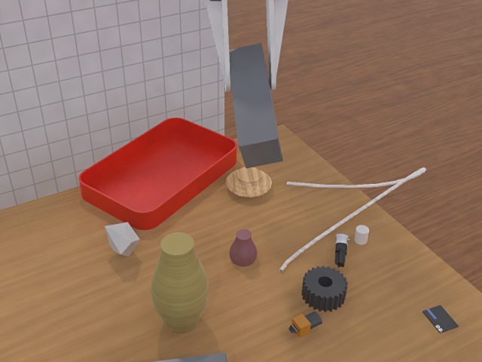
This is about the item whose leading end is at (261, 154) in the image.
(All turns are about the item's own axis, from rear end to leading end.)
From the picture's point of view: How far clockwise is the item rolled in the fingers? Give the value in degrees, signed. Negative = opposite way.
-14
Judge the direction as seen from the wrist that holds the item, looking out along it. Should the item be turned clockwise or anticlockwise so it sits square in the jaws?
anticlockwise
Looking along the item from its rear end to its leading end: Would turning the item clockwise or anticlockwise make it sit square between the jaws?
anticlockwise
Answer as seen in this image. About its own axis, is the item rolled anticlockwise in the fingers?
yes
